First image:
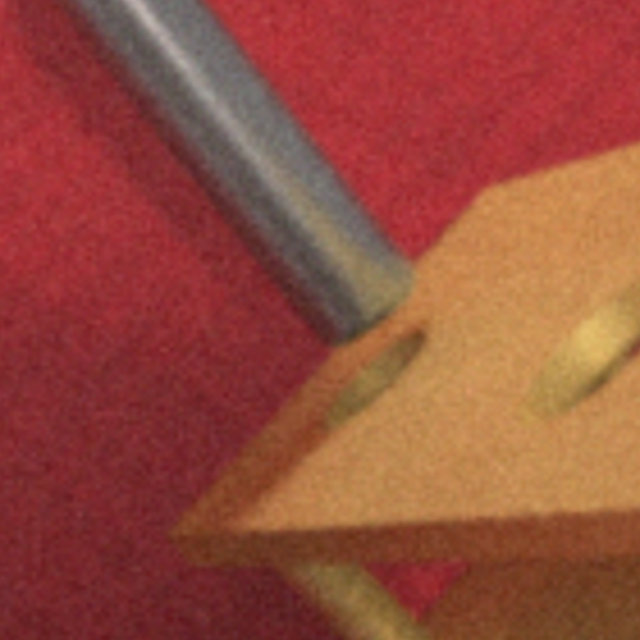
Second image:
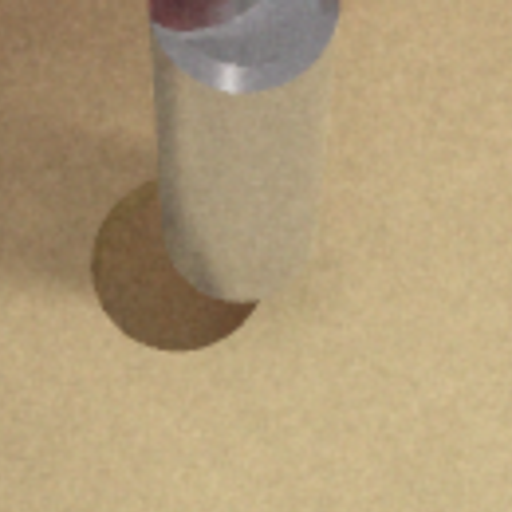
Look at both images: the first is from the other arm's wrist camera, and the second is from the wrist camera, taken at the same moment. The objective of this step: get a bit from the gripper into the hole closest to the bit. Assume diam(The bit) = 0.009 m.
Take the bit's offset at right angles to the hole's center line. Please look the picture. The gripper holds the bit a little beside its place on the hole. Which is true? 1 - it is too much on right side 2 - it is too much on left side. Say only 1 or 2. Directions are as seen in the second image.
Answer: 1
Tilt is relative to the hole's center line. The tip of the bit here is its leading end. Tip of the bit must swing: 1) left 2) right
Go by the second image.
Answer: 2
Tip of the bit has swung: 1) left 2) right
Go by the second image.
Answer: 1
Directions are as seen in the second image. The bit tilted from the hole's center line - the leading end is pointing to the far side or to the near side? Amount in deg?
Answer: far side, 2 deg
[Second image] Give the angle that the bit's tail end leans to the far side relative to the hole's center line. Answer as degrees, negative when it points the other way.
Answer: -2
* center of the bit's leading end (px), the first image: (376, 316)
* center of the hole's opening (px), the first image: (373, 380)
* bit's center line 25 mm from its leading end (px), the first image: (167, 48)
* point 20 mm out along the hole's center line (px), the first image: (187, 184)
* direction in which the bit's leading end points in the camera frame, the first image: [0.58, 0.78, 0.23]
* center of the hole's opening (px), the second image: (180, 263)
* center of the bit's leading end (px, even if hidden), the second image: (240, 229)
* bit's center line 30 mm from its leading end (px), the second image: (243, 37)
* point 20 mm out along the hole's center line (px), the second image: (137, 148)
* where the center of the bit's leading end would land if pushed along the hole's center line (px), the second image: (244, 245)
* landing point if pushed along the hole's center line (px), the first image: (403, 344)
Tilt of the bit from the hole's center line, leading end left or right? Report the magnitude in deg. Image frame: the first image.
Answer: left, 5 deg
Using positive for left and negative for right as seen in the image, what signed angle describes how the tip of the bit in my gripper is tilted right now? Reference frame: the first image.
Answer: 5°
